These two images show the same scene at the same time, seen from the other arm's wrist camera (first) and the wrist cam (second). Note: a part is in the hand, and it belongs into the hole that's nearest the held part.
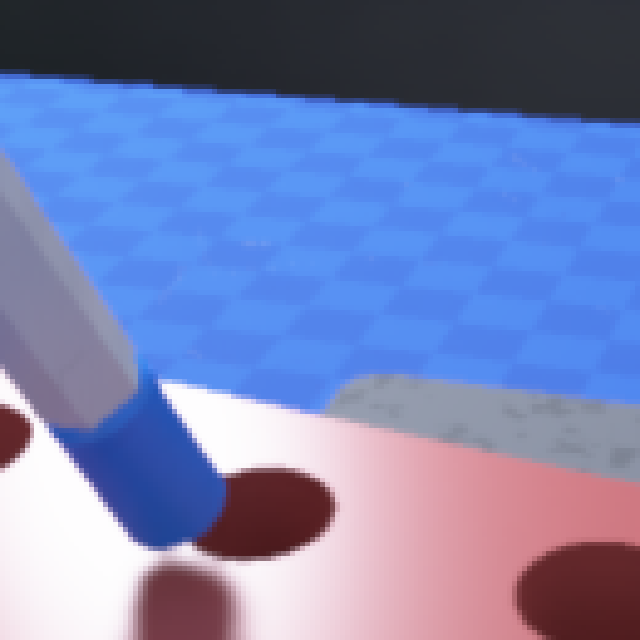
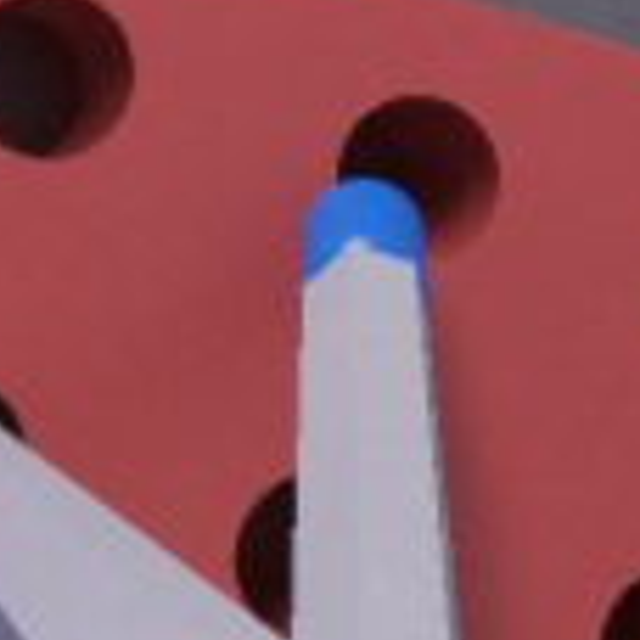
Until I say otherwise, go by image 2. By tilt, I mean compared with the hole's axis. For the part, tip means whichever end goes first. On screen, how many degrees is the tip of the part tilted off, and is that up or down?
17.2°, up
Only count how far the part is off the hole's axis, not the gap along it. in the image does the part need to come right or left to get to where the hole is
right
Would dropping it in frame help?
No
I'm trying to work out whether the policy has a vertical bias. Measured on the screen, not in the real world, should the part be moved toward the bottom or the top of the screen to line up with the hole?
Top
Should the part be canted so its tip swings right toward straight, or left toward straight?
Left
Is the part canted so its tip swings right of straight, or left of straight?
Right
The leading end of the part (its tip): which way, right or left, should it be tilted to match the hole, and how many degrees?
Left, 12.5°
